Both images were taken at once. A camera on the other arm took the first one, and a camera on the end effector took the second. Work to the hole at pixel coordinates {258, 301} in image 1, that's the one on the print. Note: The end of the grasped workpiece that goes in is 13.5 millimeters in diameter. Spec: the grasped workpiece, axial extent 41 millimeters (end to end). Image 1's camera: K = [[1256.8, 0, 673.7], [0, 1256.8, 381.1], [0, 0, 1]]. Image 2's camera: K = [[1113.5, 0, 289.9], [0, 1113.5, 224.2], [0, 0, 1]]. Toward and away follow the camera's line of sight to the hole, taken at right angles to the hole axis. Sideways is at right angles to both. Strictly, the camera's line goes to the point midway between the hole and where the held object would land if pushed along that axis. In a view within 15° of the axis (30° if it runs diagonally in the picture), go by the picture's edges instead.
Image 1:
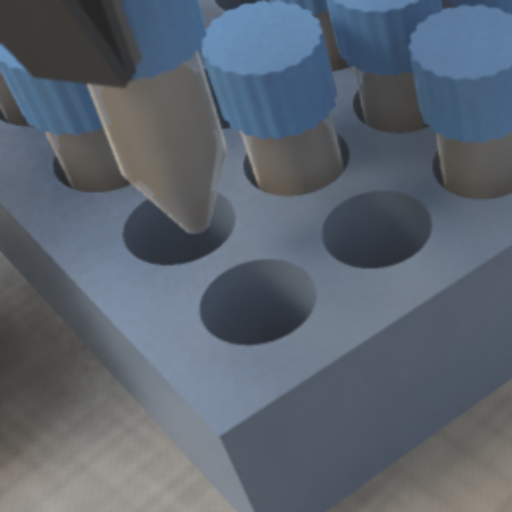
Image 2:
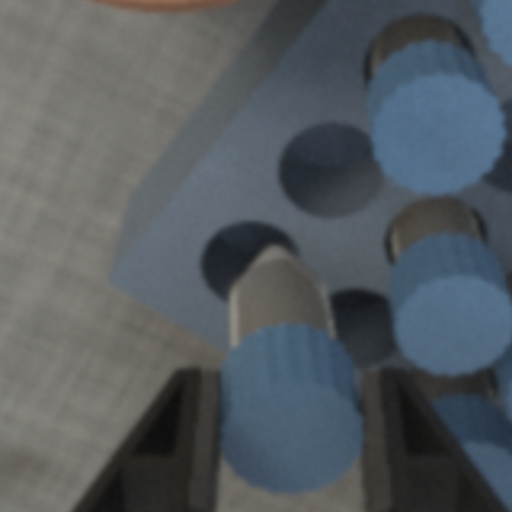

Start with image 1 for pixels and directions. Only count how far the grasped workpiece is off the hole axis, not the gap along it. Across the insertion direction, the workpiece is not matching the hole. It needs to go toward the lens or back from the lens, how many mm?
Toward the lens, 7.6 mm.
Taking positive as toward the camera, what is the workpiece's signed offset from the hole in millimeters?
-7.6 mm
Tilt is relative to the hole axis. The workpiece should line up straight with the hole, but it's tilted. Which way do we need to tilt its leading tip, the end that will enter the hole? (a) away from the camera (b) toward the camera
a
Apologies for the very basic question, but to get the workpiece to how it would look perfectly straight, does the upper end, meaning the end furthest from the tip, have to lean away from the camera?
No
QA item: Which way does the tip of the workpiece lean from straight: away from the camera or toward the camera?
The tip leans 2.9° toward the camera.
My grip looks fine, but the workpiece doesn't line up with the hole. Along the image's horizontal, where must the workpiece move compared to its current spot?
To the right of it.
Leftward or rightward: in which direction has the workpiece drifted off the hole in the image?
Leftward
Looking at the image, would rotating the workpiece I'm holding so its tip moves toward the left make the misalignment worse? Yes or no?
Yes
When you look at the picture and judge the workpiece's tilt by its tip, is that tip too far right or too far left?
The tip is too far left.
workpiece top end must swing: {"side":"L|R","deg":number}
{"side":"L","deg":2.0}
